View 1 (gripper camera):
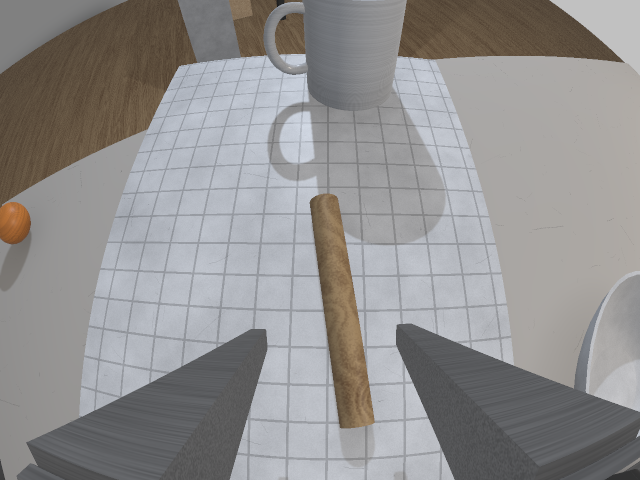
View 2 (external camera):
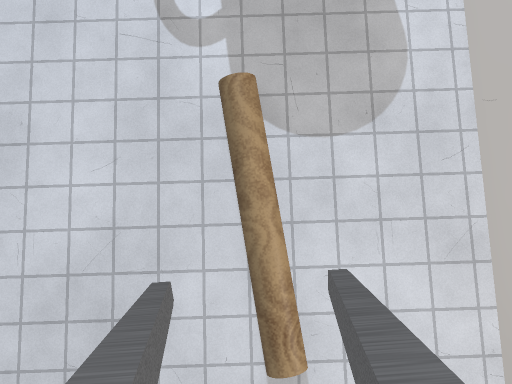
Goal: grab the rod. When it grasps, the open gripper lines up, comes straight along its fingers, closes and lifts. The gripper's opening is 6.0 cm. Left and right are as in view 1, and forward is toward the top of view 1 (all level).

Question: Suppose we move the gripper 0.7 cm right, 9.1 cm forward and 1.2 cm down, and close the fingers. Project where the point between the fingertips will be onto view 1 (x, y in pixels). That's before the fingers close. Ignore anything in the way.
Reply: (340, 186)

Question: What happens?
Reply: The fingers miss it, and close on air.
